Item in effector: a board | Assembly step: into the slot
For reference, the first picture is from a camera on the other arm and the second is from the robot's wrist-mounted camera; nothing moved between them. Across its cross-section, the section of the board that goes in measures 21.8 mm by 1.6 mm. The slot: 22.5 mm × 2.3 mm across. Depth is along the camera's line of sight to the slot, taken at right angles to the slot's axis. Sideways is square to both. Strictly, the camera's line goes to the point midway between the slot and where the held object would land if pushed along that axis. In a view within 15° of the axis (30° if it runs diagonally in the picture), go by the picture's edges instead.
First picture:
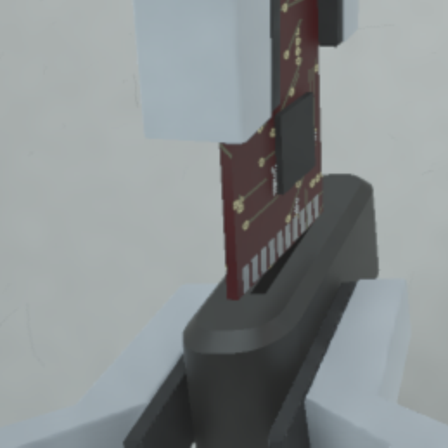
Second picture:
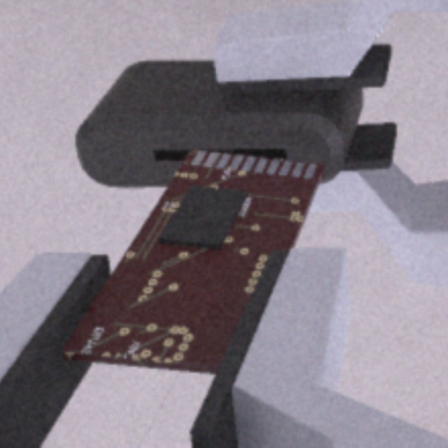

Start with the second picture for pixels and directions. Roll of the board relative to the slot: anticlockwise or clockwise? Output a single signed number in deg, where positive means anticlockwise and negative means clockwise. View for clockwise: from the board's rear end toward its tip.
-9

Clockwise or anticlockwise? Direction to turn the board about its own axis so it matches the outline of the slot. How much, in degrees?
Anticlockwise, 9°

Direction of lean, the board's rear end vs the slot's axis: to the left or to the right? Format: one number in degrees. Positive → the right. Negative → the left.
-1

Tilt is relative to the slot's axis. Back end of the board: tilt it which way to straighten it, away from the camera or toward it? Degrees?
Away from the camera, 3°

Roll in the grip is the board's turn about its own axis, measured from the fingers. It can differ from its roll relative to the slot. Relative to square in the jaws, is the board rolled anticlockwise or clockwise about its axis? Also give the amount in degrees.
Clockwise, 9°

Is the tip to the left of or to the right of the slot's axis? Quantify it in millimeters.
Right, 6.0 mm

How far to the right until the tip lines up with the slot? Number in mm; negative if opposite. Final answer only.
-6.0

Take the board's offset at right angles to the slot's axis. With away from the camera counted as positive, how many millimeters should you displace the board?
5.6 mm

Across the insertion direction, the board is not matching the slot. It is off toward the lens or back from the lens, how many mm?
Toward the lens, 5.6 mm.
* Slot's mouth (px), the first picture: (289, 247)
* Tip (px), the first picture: (279, 252)
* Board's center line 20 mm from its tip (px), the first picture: (274, 122)
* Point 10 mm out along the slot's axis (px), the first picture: (283, 188)
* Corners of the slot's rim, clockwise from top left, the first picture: (309, 209), (322, 208), (265, 294), (249, 294)
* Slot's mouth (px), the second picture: (220, 154)
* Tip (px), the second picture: (258, 160)
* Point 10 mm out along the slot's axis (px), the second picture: (198, 195)
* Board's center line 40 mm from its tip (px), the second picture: (155, 359)
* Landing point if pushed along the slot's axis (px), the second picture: (266, 143)
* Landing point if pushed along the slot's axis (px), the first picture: (282, 279)

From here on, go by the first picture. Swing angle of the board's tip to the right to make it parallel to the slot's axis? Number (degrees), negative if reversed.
3

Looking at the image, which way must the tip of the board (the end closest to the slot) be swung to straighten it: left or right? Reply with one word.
right
